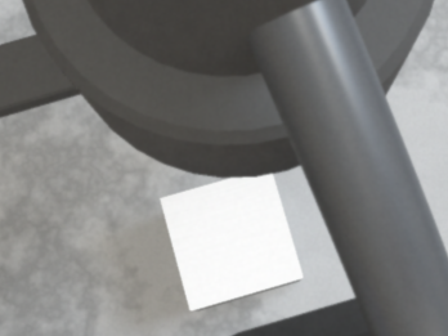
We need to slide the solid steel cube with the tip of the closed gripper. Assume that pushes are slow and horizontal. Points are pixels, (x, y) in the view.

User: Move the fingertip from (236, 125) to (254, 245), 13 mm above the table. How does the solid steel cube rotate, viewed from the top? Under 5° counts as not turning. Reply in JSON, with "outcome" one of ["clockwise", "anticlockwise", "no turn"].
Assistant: {"outcome": "clockwise"}
